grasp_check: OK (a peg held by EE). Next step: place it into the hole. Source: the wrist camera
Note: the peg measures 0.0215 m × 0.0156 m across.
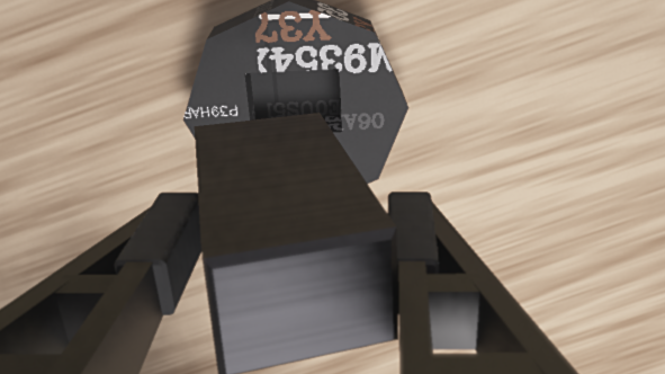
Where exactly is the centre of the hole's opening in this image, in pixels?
(294, 103)
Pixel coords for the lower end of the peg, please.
(261, 159)
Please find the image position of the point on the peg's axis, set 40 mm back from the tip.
(298, 274)
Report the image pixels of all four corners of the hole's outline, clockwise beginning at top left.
(244, 73), (339, 68), (342, 132), (251, 137)
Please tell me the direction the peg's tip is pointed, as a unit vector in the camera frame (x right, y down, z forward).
[-0.30, -0.33, 0.90]
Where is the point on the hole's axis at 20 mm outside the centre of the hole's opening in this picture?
(292, 135)
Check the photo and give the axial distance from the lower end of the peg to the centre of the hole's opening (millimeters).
44 mm
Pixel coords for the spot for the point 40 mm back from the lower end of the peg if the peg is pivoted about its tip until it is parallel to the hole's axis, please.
(237, 299)
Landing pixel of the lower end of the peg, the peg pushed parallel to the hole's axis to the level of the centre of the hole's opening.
(275, 81)
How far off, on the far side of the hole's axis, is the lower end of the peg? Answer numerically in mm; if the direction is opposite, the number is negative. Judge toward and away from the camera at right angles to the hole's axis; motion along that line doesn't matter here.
-5
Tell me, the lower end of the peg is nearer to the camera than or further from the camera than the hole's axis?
Nearer
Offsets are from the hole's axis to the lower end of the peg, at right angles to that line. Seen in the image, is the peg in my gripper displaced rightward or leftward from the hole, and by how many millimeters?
Leftward, 5 mm
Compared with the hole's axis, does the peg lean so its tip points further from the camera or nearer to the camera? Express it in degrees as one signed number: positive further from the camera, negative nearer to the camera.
6
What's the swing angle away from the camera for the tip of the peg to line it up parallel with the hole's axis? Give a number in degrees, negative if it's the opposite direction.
-6
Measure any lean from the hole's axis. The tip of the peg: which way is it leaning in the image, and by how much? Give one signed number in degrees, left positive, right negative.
10°
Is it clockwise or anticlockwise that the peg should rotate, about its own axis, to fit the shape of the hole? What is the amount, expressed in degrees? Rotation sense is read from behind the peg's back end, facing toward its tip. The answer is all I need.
Anticlockwise, 1 degree
